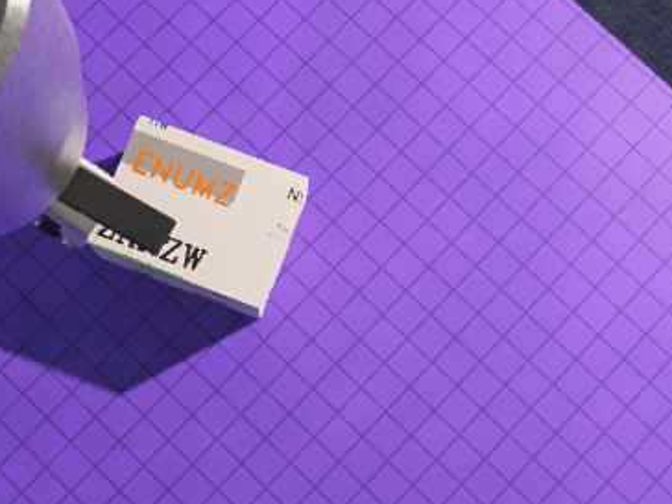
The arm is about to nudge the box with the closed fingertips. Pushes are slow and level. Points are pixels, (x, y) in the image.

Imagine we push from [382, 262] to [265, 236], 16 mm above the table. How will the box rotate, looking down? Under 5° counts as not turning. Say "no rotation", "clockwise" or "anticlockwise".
no rotation

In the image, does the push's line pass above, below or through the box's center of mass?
Through it

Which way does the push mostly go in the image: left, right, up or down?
left
